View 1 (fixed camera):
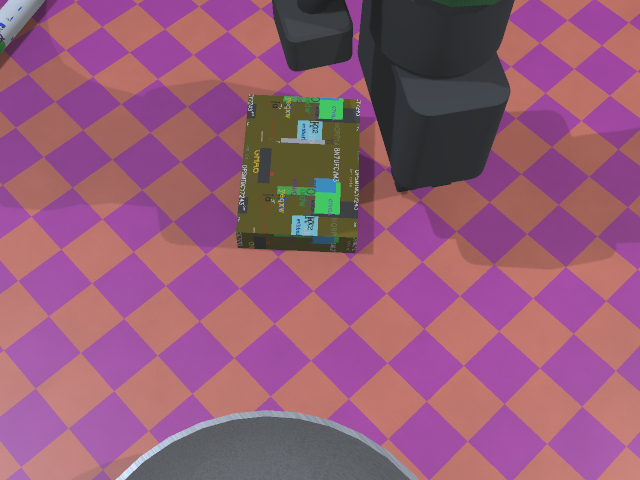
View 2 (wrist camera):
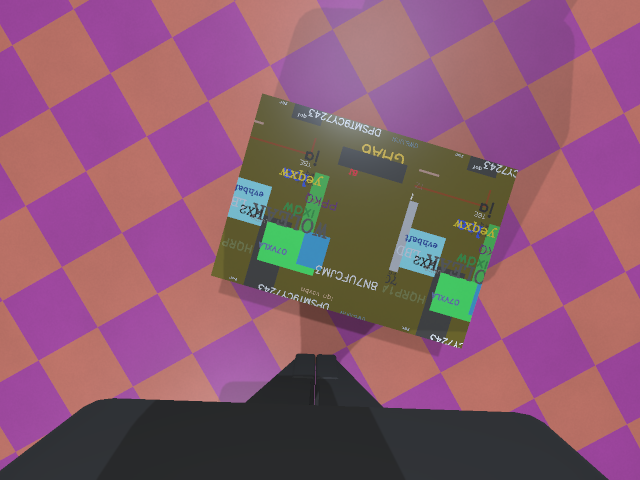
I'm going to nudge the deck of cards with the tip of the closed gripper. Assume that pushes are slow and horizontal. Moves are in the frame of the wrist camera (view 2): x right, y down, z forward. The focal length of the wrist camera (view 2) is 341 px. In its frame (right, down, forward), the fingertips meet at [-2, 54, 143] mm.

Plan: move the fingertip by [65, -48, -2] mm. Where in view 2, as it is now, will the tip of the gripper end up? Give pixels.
[473, 254]

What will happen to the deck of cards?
It slides, and turns counterclockwise by about 35° (seen from above).

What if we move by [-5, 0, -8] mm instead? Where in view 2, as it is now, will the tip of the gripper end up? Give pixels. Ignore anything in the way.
[301, 376]
